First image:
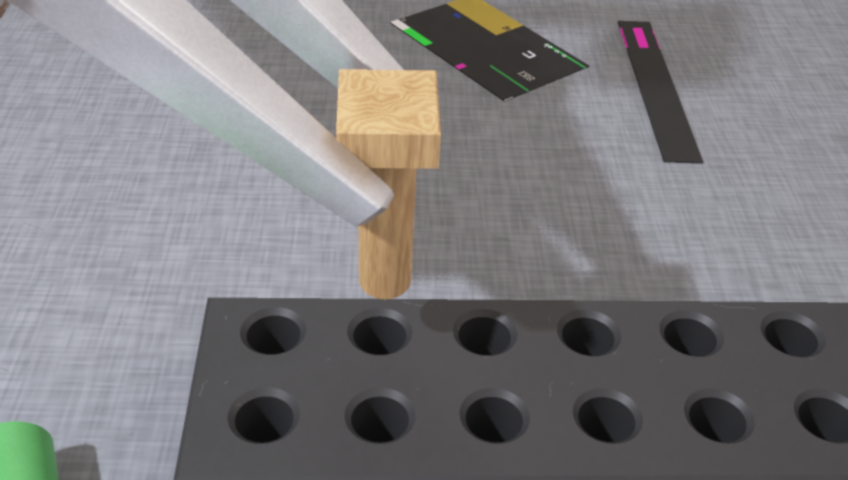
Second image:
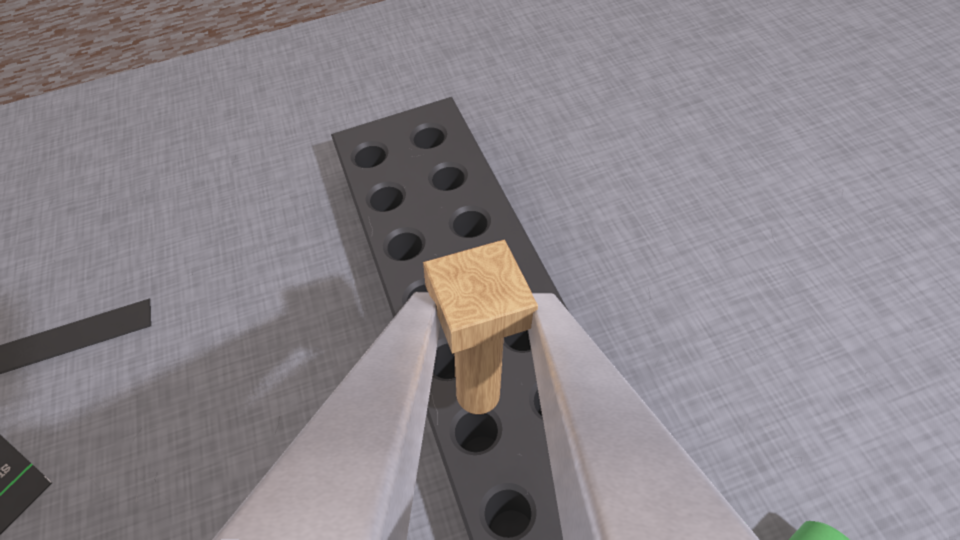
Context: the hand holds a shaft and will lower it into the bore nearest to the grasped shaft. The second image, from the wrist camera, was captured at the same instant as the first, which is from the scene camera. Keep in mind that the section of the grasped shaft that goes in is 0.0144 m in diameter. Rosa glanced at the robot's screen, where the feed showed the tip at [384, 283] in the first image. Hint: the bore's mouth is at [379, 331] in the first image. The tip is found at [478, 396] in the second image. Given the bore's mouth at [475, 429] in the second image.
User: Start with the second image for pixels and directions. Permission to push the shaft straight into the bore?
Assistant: No. Swing the shaft's back end 6° to the left, pivoting on its tip. Move the shaft 3 mm to the left and 2 mm nearer to the camera. Then guide it straight in.
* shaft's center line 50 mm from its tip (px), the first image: [387, 147]
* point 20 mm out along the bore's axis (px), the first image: [381, 281]
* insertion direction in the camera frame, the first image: [-0.05, 0.75, 0.66]
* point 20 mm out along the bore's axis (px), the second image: [470, 406]
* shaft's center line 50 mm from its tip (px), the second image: [479, 313]
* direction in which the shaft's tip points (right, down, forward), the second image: [-0.01, 0.61, 0.79]
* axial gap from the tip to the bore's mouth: 23 mm
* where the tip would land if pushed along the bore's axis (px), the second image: [483, 423]
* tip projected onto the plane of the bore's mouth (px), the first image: [383, 339]
